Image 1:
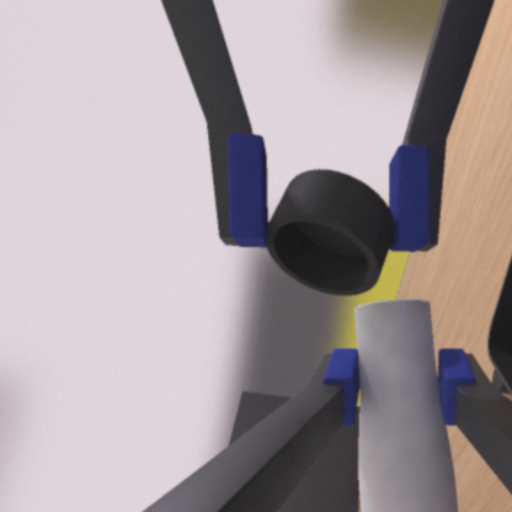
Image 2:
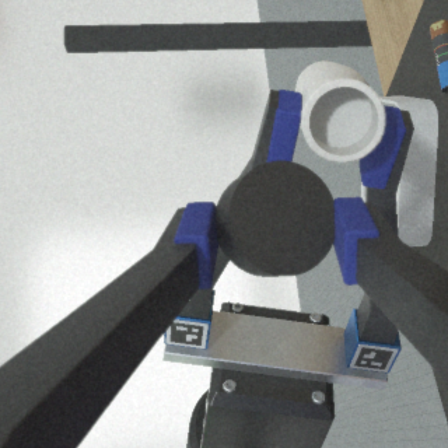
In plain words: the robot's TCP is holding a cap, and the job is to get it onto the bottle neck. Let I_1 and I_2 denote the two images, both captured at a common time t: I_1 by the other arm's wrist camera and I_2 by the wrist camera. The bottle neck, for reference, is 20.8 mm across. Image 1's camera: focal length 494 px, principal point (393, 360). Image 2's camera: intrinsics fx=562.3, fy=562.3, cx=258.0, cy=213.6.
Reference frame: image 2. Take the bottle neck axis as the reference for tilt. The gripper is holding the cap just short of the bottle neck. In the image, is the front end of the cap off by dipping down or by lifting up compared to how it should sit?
down
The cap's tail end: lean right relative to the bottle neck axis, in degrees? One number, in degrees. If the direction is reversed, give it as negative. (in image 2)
23
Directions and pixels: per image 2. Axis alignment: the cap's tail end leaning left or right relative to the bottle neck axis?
right
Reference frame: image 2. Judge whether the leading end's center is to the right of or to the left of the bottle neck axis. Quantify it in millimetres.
left, 19 mm
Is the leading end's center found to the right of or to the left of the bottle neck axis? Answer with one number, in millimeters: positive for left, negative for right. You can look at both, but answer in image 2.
19
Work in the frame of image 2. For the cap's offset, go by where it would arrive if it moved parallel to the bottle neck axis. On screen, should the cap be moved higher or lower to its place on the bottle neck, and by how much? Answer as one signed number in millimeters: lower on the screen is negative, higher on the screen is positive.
+24 mm
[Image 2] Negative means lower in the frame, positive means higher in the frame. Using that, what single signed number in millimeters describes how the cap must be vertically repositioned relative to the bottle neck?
+24 mm
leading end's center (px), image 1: (321, 259)
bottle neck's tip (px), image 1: (392, 305)
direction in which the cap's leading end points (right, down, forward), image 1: [-0.26, 0.85, -0.46]
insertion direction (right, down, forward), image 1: [0.08, 1.00, -0.04]
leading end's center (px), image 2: (265, 223)
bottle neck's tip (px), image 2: (343, 121)
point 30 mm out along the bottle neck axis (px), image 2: (354, 139)
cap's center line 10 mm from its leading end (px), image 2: (280, 219)
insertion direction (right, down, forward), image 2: [0.07, -0.27, 0.96]
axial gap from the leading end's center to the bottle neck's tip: 7 mm
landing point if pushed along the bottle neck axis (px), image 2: (267, 215)
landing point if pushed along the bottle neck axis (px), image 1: (324, 292)
